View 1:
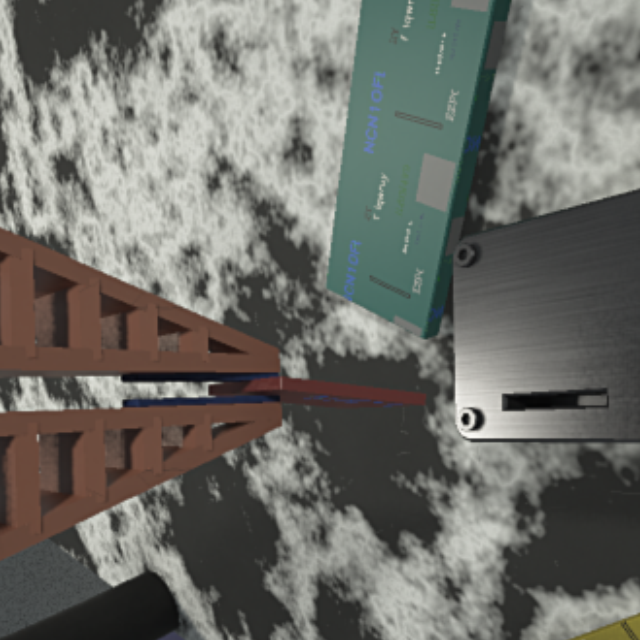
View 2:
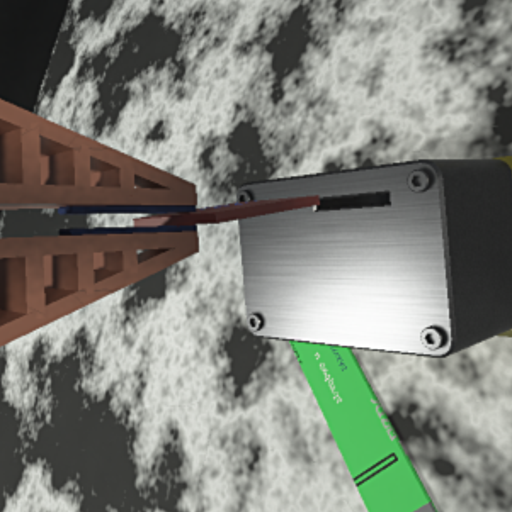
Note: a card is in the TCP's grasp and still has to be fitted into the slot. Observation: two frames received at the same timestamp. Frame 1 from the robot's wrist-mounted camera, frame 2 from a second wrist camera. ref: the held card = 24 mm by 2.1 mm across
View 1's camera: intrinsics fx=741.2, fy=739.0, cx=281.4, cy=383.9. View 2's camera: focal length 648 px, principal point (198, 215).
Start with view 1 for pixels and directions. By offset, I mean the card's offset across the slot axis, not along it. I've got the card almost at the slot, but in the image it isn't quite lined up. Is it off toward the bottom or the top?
bottom
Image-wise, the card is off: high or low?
Low
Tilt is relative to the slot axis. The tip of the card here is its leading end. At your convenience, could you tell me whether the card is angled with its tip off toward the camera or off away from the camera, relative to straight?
Toward
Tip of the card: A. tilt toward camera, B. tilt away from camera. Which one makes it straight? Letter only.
B
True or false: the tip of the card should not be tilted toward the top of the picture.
False
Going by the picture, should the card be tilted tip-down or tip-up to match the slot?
tip-up
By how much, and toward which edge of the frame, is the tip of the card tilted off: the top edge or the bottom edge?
3° toward the bottom edge
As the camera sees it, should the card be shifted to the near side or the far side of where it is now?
the near side
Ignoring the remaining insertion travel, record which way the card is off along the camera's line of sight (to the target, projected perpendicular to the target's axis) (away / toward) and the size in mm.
Away, 10 mm
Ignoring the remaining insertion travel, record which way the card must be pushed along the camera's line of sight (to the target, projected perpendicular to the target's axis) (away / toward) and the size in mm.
Toward, 10 mm
